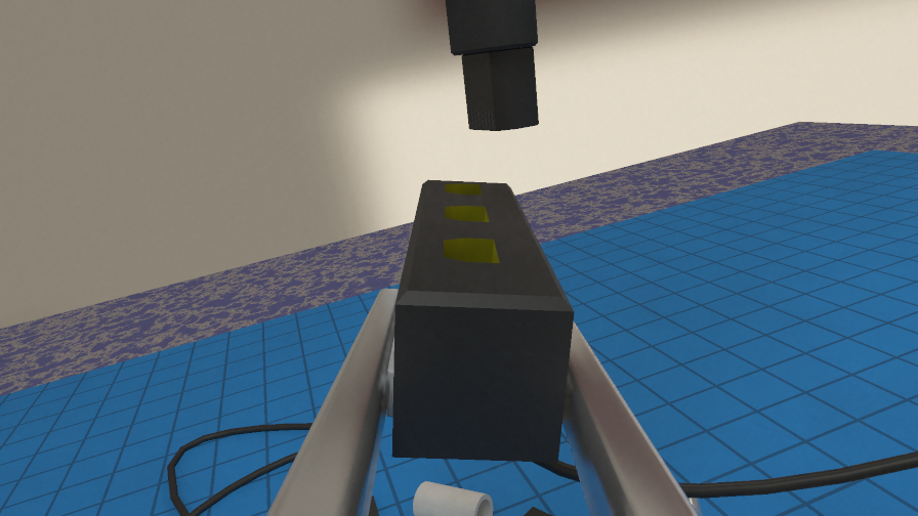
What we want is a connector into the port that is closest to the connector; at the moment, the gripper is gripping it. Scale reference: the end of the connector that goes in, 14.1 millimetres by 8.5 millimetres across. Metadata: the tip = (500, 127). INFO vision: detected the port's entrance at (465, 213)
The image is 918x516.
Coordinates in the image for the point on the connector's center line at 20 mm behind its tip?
(490, 20)
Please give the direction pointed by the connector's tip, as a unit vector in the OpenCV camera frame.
[0.11, 0.95, 0.30]
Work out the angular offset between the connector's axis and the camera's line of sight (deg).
84°
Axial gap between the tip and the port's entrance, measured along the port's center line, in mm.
18 mm
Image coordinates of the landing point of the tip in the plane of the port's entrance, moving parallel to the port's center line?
(494, 217)
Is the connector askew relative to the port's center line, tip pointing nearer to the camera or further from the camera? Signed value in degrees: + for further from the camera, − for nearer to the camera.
1
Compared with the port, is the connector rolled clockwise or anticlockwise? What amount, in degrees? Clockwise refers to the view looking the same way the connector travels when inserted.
anticlockwise, 30°
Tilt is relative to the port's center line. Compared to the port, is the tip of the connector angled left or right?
Right.
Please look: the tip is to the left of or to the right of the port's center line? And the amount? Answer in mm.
right, 6 mm
